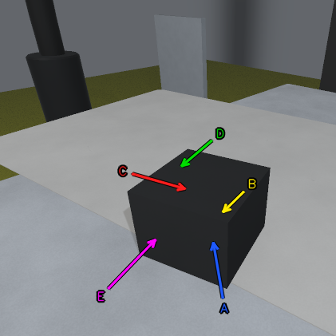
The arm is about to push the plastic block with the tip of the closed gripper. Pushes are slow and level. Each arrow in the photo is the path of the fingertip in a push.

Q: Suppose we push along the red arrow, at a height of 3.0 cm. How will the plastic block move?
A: It slides along with almost no turn.
